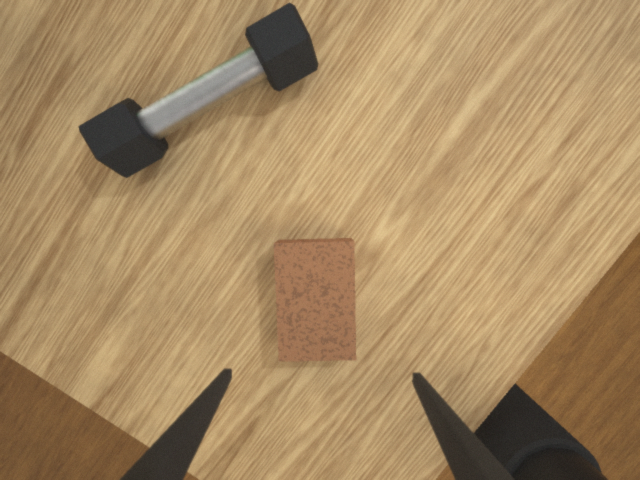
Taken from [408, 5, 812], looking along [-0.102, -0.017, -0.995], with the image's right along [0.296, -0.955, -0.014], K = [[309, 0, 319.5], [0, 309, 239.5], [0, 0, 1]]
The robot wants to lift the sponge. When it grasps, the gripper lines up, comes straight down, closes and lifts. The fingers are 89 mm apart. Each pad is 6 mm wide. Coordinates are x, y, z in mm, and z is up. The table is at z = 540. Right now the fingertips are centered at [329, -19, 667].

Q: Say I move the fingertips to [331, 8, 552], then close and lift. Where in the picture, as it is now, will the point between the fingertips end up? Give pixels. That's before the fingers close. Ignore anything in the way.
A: [293, 292]

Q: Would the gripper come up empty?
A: Yes.
